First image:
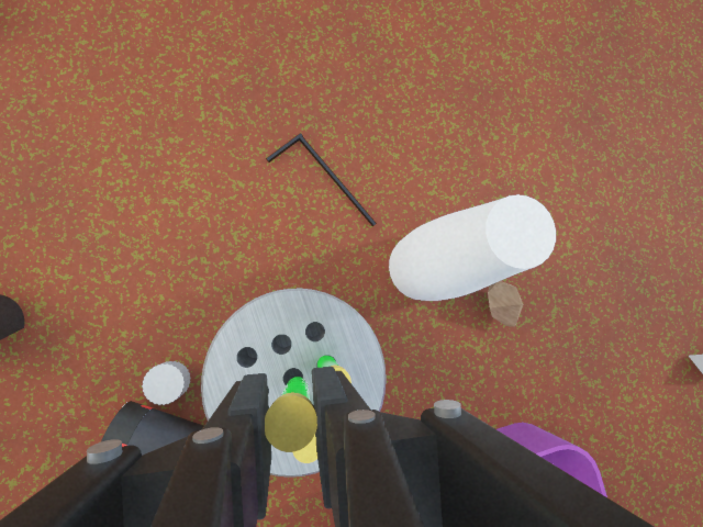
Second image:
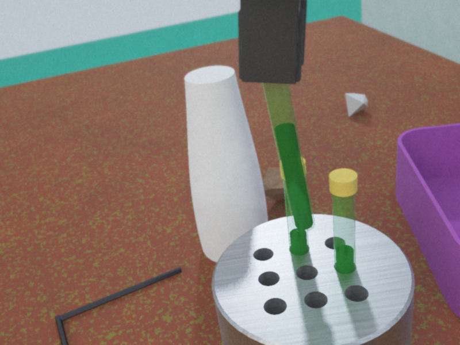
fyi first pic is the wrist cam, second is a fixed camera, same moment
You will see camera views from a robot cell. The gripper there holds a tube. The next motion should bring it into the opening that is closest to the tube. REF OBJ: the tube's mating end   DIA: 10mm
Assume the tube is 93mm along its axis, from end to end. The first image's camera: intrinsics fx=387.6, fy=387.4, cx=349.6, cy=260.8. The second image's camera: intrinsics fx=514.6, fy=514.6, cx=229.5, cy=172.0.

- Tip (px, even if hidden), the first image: (297, 388)
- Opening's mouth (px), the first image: (293, 378)
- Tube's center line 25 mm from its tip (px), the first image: (296, 393)
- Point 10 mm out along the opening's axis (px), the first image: (293, 381)
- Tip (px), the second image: (304, 226)
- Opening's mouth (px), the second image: (307, 272)
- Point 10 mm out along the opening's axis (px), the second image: (305, 256)
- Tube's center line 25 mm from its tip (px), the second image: (295, 181)
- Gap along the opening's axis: 26 mm
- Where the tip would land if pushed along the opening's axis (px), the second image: (307, 269)
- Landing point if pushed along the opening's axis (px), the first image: (297, 378)
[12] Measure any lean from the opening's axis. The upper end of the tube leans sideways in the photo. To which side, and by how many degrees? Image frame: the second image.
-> Left, 6°
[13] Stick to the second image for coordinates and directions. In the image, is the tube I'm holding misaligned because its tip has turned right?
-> Yes
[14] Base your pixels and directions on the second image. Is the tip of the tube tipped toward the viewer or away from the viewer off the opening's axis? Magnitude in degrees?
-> 0°
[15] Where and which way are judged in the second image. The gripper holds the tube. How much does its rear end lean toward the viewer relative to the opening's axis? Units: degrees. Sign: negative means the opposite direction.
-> 0
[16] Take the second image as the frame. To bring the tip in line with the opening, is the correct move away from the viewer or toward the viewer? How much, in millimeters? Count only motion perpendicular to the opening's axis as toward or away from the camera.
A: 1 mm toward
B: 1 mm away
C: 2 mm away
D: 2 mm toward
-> D
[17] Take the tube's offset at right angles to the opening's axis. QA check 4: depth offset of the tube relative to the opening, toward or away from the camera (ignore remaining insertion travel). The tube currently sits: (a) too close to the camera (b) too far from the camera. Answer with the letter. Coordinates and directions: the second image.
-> b
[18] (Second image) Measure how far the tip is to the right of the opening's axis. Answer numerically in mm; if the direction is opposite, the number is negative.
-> 0
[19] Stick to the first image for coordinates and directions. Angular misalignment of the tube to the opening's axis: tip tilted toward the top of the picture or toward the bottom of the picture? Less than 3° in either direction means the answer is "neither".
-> Down
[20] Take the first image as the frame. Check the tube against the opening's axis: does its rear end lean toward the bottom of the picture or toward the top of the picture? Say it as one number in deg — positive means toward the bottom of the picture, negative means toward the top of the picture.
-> -6
